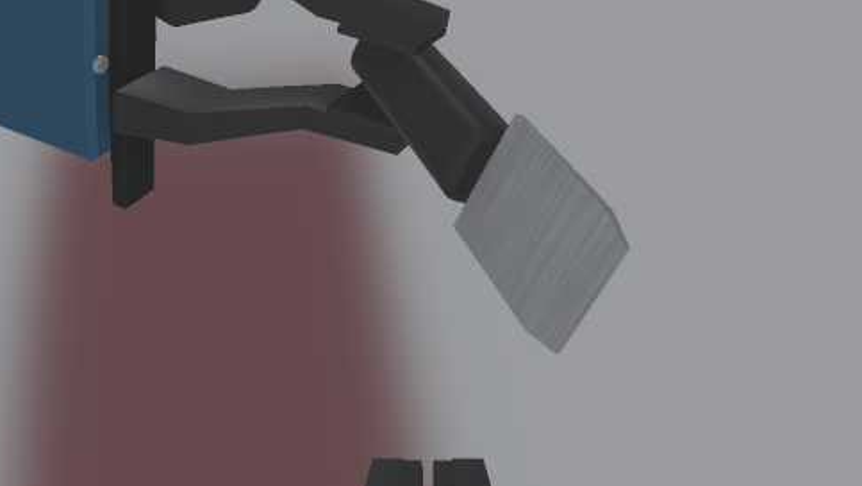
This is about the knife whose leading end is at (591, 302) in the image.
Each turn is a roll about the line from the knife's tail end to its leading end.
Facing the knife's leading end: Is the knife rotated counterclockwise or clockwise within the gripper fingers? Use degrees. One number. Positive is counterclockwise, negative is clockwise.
-17
